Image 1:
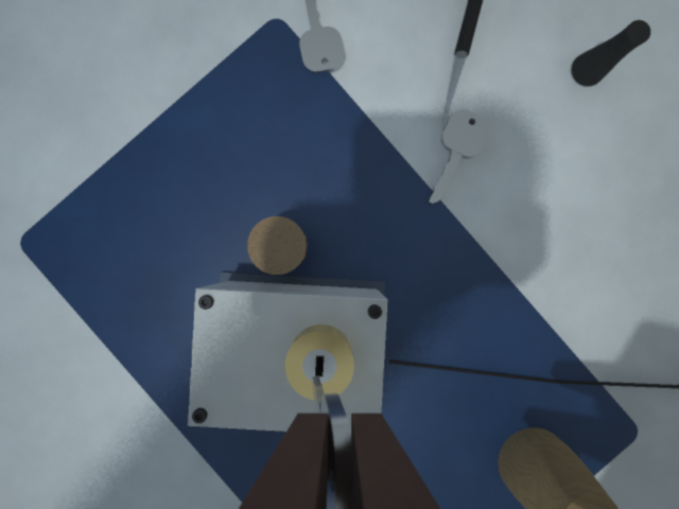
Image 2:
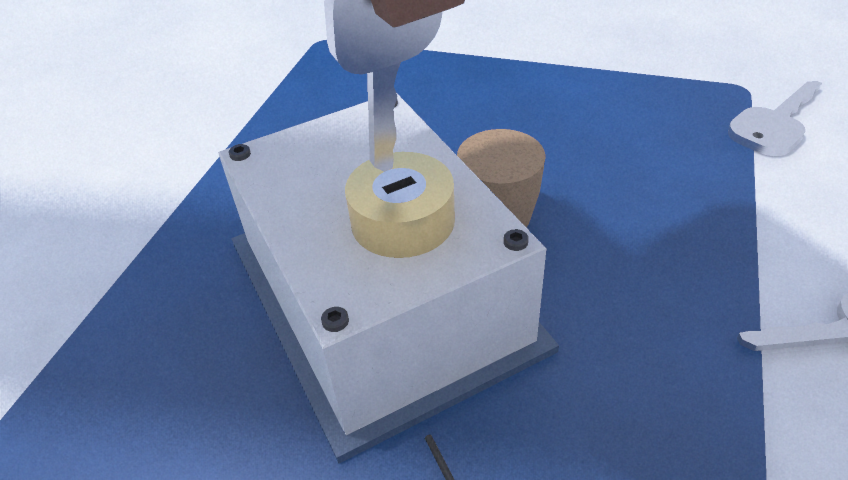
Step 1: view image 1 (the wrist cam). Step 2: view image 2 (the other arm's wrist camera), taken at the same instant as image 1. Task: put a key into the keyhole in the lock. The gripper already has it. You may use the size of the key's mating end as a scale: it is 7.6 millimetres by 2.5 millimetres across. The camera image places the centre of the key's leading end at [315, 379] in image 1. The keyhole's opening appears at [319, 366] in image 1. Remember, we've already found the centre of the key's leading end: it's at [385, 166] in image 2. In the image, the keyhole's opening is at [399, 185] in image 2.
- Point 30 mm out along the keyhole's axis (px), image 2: [388, 81]
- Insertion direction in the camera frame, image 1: [0.00, 0.00, 1.00]
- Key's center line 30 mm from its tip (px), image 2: [386, 69]
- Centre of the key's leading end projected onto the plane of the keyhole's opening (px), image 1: [316, 372]
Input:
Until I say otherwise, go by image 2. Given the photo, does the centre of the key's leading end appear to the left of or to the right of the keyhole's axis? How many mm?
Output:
Left, 3 mm
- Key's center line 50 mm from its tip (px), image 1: [339, 474]
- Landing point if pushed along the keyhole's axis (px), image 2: [388, 186]
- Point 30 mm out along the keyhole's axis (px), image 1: [312, 403]
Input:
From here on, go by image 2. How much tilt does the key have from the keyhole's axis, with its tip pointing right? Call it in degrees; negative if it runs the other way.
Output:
-5
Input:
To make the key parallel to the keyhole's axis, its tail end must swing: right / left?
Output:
Left
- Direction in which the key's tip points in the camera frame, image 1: [-0.18, 0.01, 0.98]
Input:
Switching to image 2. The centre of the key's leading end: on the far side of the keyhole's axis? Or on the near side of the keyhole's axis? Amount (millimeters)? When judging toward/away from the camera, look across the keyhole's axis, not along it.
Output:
0 mm
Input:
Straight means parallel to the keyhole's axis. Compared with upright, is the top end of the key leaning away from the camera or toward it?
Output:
toward
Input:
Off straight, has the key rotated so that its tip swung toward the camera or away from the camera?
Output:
Away from the camera
